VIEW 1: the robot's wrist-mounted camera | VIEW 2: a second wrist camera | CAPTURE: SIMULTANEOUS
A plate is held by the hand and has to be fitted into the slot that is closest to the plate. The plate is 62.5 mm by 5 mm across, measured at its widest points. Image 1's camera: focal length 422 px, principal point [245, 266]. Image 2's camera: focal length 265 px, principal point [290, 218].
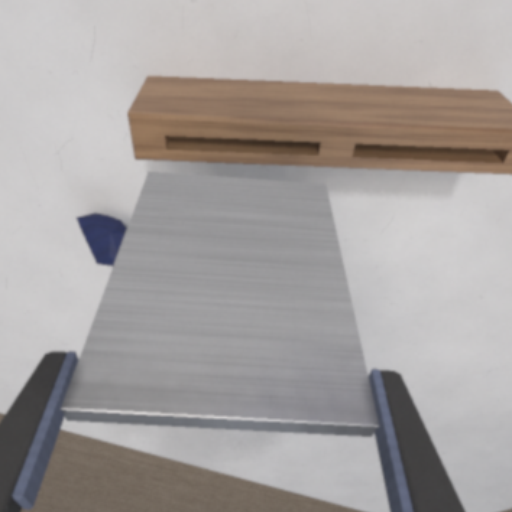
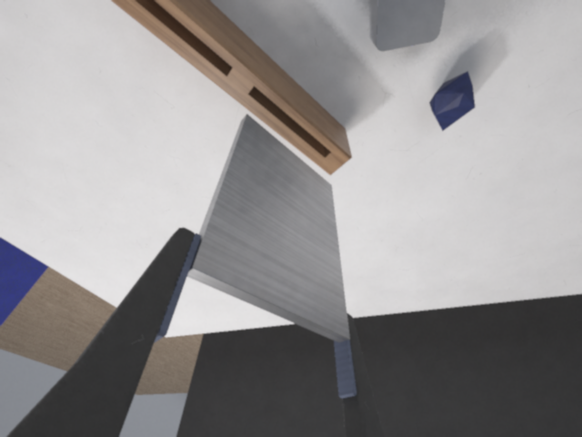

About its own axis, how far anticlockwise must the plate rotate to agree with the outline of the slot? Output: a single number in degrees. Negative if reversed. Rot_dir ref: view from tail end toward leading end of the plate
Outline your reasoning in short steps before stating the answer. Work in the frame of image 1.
Across its leading end, its midline runs from [149, 177] to [324, 189]
Matched to the slot, that would run from [149, 180] to [325, 187]
So it's rolled about 2° clockwise
So: 2

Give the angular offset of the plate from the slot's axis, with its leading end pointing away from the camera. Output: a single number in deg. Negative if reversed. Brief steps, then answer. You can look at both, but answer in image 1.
Leading end at [237, 183]
50 mm back along its center line: [230, 283]
If it were straight, that would be at [230, 283]
The difference has a component of 0.0 px further from the camera
At about 2.61 px/mm, that's 0.0 / 2.61 = 0.0 mm
Its tail end leans asin(0.0 / 50) = 0° that way
So: 0

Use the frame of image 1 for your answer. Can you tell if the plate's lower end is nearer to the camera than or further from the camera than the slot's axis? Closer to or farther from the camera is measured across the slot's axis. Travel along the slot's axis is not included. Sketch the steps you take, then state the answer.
Image 1: leading end at [237, 183], slot at [242, 145]
Image 2: leading end at [290, 155], slot at [292, 125]
Let g be the gap along the axis, d the offset away from image 1's camera, and s the offset to the right in image 1
s ≈ -1.2 mm
In image 1 it looks 13.0 mm out along the axis: 0.46 g + 0.89 d + 0.01 s = 13.0
In image 2 it looks 15.7 mm out along the axis: 0.44 g - 0.7 d - 0.57 s = 15.7
Solving: g = 31.5 mm, d = -1.7 mm
So: Nearer

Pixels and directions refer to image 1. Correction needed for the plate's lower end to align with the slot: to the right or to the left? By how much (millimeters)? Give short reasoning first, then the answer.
Leading end at [237, 183], slot at [242, 145]
Gap along the axis ≈ 31.7 mm
Pushed straight in, it lands at [240, 142]
Its miss has a component of 2.8 px to the left
Scale that way ≈ 2.43 px/mm
Offset = 2.8 / 2.43 = 1.2 mm
So: Right, 1.2 mm
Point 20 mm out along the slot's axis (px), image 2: [291, 141]
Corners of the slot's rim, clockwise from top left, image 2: [254, 85], [331, 152], [324, 158], [247, 94]
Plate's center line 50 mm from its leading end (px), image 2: [286, 221]
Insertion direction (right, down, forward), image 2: [0.04, -0.71, 0.70]
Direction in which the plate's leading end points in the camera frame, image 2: [0.04, -0.71, 0.70]
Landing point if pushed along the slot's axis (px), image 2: [292, 128]
